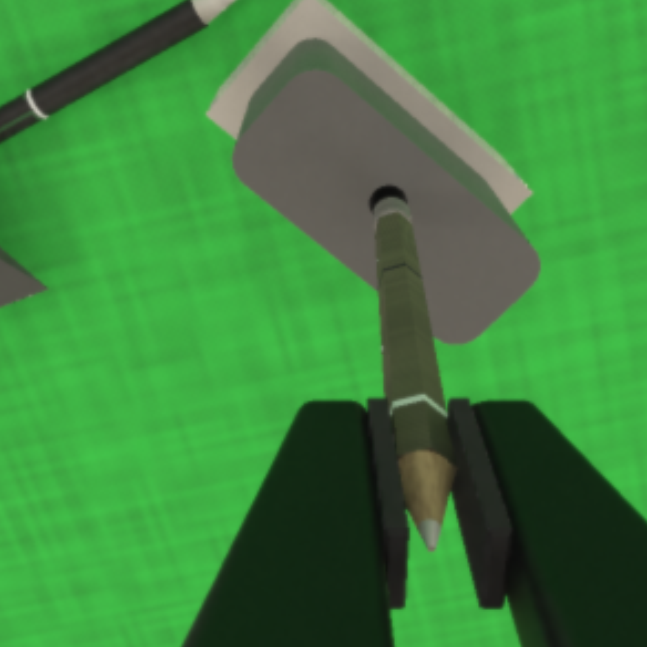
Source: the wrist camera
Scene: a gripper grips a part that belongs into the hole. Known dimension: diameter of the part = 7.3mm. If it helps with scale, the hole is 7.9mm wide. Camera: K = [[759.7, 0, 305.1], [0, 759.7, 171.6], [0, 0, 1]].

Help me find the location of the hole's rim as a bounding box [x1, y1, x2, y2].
[369, 185, 407, 221]
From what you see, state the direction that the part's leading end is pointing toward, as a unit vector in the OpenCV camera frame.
[0.06, -0.31, 0.95]
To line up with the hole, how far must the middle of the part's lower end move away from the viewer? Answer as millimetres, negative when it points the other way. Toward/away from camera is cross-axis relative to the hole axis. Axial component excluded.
-0.1
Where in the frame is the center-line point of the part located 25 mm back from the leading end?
[397, 266]
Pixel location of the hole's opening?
[388, 203]
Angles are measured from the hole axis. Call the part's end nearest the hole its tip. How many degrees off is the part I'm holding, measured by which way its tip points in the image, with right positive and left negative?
4°
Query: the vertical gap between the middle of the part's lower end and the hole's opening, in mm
5.2
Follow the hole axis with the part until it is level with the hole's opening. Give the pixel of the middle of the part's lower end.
[388, 203]
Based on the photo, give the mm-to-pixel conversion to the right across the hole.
4.9
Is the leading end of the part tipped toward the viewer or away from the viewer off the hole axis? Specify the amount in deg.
1 degree away
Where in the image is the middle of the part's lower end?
[391, 212]
